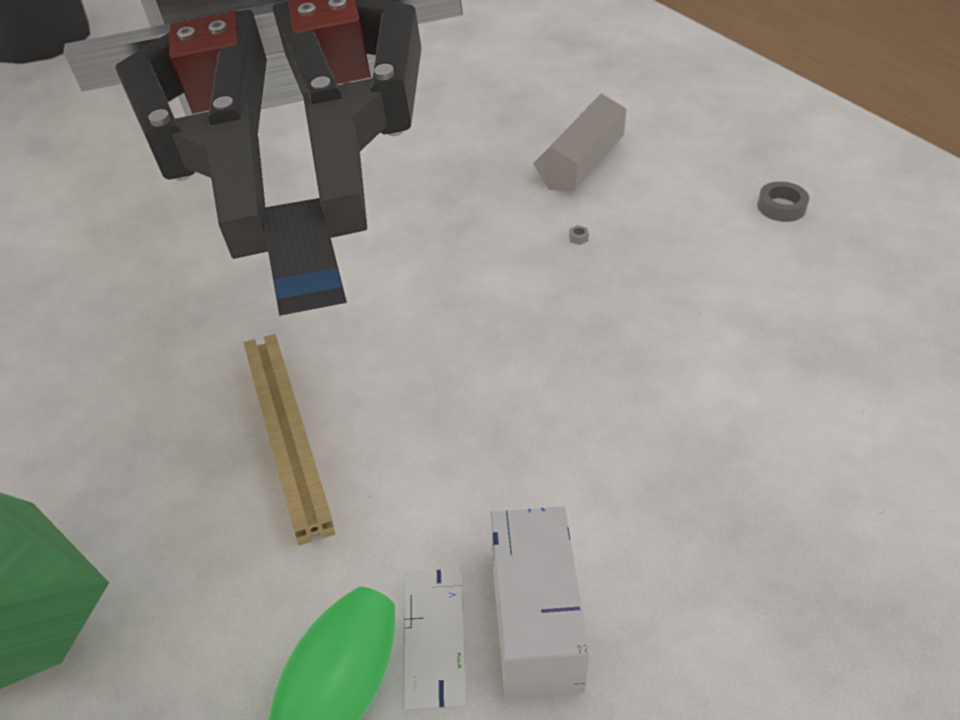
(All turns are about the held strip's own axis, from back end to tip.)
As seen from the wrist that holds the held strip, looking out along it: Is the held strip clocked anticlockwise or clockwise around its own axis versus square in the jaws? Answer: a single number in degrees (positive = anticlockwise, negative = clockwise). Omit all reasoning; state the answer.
5

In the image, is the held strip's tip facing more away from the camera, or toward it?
Toward
